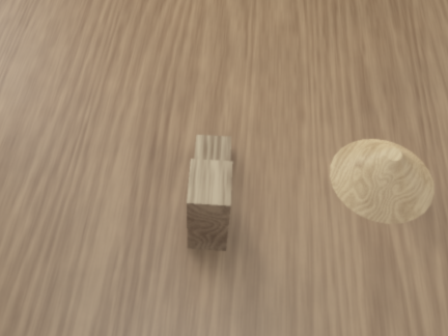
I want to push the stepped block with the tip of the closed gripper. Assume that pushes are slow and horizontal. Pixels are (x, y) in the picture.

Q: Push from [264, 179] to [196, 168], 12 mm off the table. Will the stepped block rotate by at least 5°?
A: Yes
